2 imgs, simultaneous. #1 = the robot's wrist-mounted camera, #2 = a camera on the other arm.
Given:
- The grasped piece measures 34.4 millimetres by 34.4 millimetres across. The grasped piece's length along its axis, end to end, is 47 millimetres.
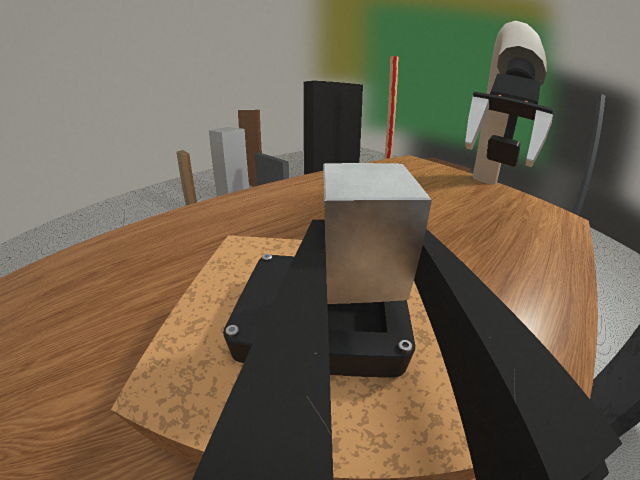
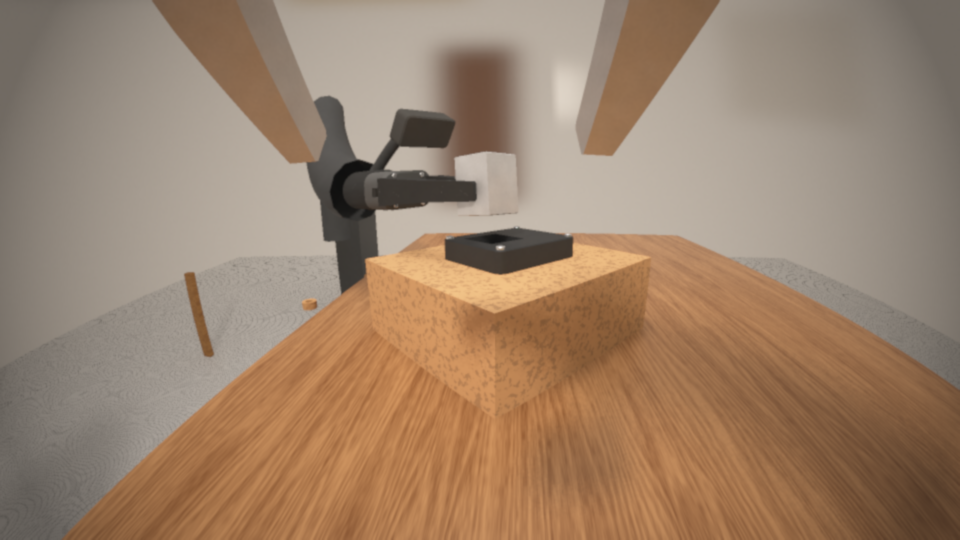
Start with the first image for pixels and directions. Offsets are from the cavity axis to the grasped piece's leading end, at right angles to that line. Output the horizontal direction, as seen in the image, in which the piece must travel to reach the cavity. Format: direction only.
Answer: left
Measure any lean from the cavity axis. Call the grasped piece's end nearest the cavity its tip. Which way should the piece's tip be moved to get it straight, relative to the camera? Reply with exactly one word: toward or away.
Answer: toward
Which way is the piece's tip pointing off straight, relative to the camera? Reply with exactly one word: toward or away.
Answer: away
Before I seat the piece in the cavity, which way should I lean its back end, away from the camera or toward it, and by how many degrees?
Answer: Away from the camera, by 5 degrees.
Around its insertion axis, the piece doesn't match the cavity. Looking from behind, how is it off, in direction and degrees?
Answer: Counter-clockwise by 6°
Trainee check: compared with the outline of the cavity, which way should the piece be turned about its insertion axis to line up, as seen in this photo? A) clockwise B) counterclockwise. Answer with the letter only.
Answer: A
